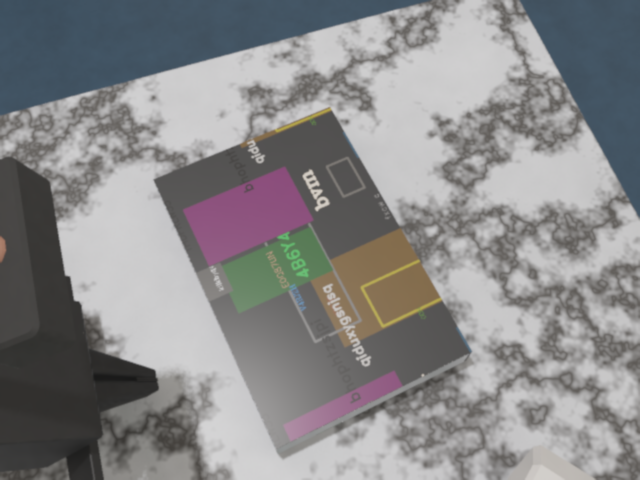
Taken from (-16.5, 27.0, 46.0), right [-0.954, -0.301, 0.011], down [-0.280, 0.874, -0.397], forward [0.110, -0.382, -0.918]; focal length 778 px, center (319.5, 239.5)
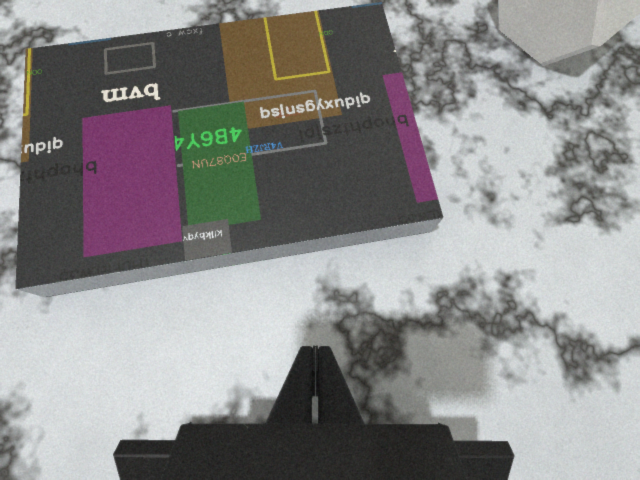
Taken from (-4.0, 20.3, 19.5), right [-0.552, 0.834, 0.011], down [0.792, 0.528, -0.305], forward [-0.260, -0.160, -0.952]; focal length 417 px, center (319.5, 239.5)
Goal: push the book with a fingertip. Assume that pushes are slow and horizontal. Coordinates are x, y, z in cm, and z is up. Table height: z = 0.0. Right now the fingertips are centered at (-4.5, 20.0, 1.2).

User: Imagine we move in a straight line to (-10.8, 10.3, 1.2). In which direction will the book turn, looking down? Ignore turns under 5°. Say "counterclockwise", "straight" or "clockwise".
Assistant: straight

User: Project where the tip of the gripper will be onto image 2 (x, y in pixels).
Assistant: (224, 137)

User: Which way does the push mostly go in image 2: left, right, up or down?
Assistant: up

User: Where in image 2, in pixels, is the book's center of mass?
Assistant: (225, 139)
